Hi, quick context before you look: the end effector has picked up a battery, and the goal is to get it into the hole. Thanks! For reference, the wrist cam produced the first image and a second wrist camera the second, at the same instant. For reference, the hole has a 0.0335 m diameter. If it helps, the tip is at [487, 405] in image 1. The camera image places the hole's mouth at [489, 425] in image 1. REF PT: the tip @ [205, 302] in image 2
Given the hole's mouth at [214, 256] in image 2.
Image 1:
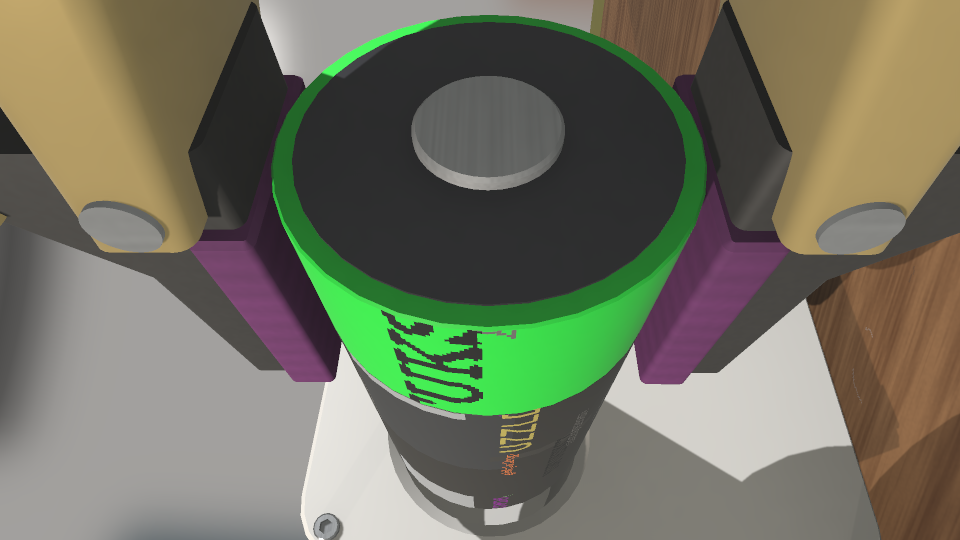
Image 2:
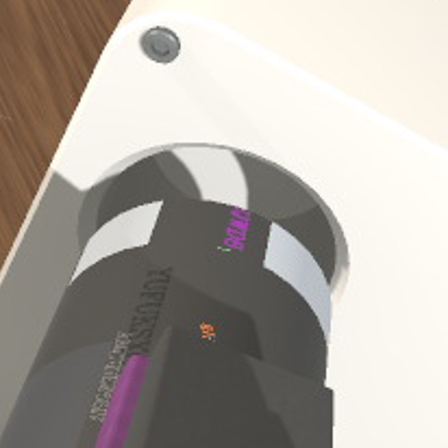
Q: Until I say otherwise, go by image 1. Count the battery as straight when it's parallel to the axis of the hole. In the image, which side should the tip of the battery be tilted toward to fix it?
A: Left
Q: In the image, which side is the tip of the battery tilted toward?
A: Right
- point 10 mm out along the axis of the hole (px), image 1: [493, 407]
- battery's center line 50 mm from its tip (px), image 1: [487, 224]
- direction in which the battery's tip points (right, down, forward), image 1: [0.01, 0.55, 0.84]
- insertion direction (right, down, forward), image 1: [-0.05, 0.54, 0.84]
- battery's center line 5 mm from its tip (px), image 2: [198, 328]
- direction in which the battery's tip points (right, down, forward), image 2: [0.00, -0.63, 0.78]
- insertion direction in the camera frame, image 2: [0.03, -0.67, 0.75]
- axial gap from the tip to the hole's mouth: 10.4 mm
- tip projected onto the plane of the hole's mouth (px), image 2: [219, 252]
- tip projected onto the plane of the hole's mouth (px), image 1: [483, 423]
